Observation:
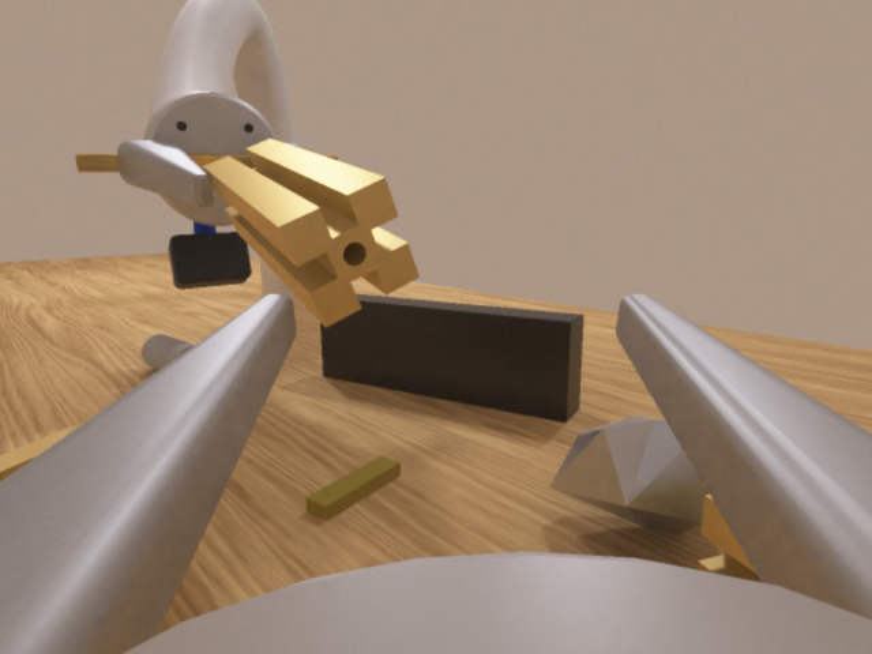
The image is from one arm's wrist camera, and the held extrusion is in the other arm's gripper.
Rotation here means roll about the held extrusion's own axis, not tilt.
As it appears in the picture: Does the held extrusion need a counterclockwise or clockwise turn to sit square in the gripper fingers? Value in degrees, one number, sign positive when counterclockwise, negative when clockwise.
-22

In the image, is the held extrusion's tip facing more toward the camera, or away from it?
Toward
